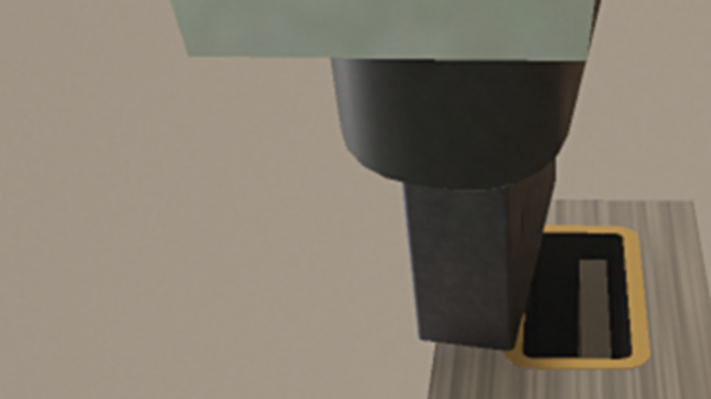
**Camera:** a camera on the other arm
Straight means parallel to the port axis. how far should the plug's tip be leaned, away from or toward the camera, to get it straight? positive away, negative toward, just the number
-18°

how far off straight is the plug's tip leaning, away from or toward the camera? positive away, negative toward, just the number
+18°

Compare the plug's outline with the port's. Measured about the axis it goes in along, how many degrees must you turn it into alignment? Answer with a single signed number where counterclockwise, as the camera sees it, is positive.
+9 degrees

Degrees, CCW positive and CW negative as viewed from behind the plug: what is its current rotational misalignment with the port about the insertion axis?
-9°

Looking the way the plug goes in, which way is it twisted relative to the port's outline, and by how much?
Clockwise, 9°

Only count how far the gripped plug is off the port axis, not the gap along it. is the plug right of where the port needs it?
no

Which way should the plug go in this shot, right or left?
It should go right.
